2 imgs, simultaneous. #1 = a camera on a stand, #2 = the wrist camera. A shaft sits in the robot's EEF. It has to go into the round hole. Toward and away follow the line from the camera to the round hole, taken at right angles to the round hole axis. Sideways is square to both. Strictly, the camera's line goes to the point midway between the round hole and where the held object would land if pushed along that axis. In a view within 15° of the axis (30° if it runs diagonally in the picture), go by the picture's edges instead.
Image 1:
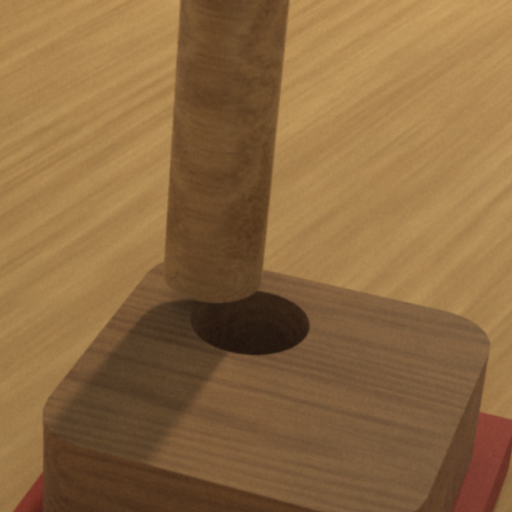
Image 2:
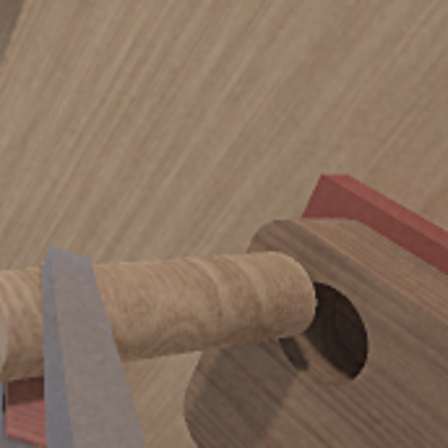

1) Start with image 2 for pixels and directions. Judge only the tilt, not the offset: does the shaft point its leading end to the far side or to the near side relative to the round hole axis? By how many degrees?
Far side, 1°
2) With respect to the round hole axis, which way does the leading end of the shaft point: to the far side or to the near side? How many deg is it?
Far side, 1°
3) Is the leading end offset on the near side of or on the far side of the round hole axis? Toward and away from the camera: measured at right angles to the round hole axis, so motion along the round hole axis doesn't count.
Far side
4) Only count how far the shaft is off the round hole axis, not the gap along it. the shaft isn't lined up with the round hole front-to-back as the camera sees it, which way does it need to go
forward, toward the camera
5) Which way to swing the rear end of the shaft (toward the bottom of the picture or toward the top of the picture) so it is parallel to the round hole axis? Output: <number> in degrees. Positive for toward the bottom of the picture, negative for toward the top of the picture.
-1
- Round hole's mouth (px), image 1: [250, 321]
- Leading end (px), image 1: [212, 275]
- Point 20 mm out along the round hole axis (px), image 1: [256, 232]
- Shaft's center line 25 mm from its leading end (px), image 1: [221, 163]
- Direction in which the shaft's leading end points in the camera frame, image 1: [-0.05, 0.83, 0.55]
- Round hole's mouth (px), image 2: [319, 332]
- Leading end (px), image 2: [277, 293]
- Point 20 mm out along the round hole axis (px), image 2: [262, 340]
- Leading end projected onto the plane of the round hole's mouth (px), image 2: [293, 292]
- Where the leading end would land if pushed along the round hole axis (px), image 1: [211, 300]
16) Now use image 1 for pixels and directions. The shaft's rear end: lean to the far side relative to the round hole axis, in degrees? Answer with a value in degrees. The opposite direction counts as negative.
-1
